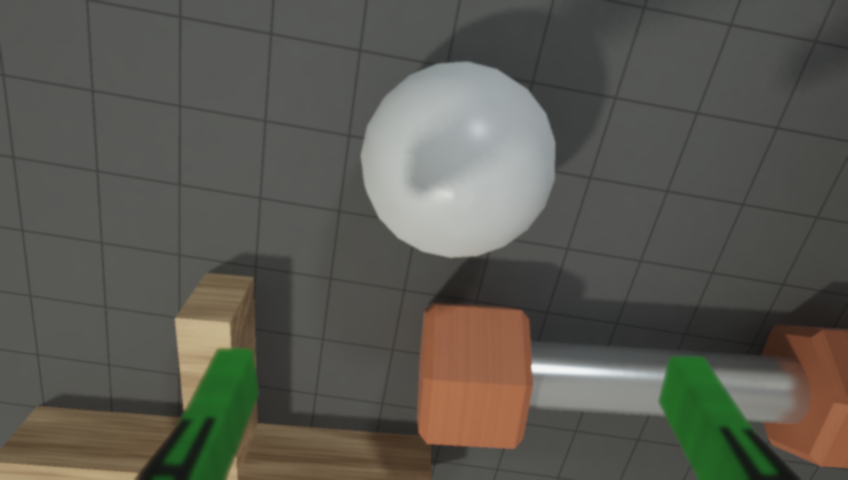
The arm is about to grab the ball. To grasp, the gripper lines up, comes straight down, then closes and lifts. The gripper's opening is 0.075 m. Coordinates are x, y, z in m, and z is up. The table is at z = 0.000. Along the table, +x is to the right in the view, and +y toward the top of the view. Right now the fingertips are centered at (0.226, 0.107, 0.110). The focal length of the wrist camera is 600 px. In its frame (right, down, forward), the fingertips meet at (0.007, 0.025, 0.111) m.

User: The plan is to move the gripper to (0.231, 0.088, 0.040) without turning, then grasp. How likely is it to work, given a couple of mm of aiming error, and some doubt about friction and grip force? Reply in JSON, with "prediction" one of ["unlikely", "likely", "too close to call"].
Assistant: {"prediction": "unlikely"}

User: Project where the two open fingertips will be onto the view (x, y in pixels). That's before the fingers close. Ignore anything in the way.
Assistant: (337, 276) and (584, 281)

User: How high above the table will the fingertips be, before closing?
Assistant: 0.040 m

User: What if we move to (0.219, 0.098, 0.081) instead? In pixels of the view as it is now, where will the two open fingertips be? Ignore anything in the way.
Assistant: (258, 324) and (578, 330)
